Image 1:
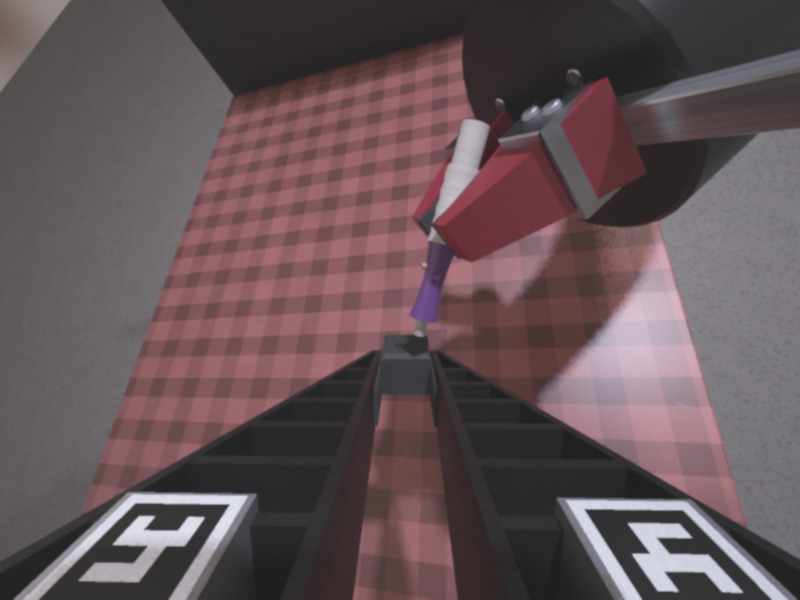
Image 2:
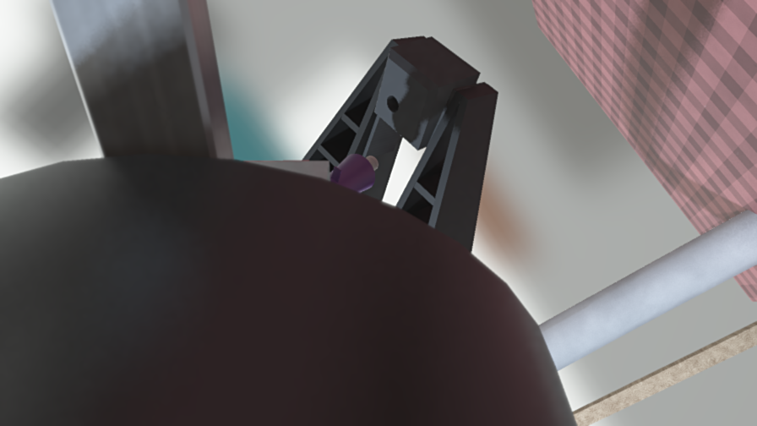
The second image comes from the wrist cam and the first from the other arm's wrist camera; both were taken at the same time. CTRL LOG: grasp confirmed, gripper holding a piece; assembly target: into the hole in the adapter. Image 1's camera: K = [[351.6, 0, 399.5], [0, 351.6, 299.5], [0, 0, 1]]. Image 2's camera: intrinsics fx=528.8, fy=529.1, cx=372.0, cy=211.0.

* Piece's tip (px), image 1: [418, 334]
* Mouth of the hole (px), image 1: [400, 345]
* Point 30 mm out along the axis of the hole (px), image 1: [400, 265]
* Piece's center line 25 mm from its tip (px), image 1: [438, 261]
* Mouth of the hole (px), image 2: [392, 104]
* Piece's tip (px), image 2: [372, 162]
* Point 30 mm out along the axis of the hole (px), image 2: [292, 139]
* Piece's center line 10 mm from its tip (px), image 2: [349, 178]
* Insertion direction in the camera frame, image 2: [0.75, -0.37, 0.55]
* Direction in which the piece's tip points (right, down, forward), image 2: [0.55, -0.44, 0.71]
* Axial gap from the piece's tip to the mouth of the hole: 9 mm
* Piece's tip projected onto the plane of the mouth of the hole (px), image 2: [398, 151]
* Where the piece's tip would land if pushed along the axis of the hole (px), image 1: [418, 359]
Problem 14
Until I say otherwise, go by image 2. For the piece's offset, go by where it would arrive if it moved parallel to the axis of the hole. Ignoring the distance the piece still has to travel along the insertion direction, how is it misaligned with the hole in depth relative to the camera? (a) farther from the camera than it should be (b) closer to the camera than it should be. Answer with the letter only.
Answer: a
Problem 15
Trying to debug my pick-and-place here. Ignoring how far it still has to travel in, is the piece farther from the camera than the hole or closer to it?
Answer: Farther
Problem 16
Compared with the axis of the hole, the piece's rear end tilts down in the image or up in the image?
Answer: Down
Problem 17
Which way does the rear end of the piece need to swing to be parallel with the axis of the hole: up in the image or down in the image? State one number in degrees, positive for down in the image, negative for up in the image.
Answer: -7
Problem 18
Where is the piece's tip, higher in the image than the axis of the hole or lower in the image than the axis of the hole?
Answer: Lower
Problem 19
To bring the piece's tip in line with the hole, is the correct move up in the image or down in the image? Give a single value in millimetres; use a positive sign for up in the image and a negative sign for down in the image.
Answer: 12
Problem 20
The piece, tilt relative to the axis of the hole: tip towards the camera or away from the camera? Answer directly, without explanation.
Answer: Away
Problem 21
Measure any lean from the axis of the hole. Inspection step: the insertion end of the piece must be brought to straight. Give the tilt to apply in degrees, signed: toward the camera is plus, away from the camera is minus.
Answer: 14°
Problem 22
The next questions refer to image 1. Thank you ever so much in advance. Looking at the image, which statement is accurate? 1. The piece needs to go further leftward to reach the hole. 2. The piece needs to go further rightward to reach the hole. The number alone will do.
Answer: 1
